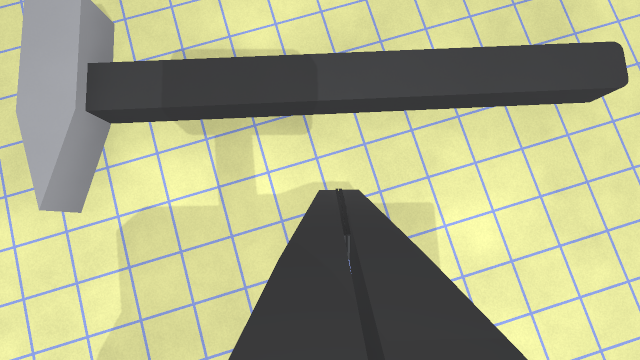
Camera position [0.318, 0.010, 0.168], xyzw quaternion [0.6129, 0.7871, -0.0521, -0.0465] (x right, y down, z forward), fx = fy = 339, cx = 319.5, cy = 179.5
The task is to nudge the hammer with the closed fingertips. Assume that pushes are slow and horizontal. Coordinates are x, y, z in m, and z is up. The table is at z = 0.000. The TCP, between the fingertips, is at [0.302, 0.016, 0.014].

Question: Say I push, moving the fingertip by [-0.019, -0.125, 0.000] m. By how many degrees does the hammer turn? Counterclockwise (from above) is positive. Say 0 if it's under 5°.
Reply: 0
